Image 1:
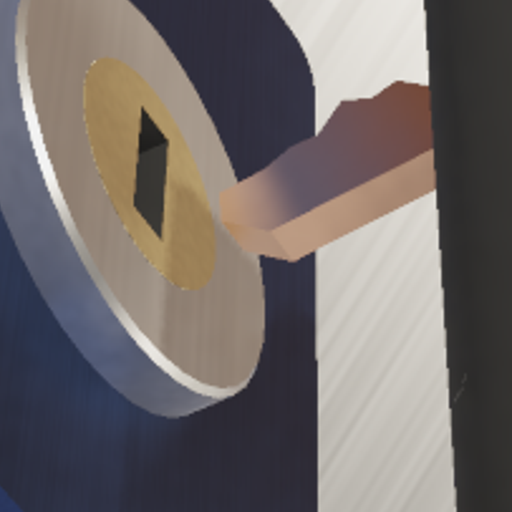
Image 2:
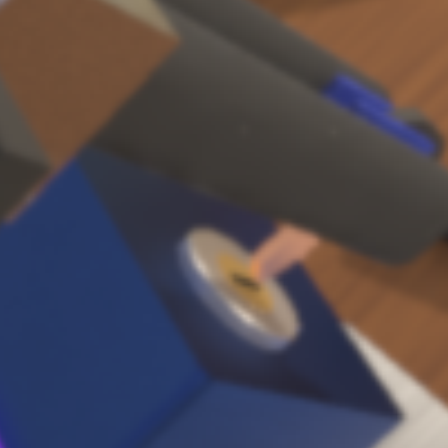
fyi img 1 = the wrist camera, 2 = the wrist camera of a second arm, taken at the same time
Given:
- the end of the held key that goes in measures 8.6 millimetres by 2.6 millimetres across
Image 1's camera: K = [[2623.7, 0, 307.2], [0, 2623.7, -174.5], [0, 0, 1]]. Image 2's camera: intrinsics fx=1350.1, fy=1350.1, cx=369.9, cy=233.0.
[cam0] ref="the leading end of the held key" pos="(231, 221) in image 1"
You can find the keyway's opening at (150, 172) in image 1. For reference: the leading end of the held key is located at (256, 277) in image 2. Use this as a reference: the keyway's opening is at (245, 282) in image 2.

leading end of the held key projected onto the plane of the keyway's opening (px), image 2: (242, 290)
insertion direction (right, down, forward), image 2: [-0.70, 0.67, 0.24]
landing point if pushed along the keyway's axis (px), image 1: (176, 246)
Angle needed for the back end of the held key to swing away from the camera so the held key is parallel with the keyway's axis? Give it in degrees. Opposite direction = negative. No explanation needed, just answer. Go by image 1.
-4
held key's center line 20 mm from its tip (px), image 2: (337, 205)
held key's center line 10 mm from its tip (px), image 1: (383, 144)
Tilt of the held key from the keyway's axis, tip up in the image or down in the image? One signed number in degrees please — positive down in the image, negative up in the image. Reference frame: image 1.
3
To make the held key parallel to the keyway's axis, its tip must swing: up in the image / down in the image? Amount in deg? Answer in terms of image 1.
3° up
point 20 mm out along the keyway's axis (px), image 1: (454, 34)
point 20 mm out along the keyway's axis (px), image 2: (319, 209)
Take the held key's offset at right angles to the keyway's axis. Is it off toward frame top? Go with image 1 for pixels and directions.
No
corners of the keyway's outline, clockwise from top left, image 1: (140, 105), (168, 141), (161, 242), (132, 205)
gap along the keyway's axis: 3.7 mm
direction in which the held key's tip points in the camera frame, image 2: [-0.74, 0.65, 0.17]
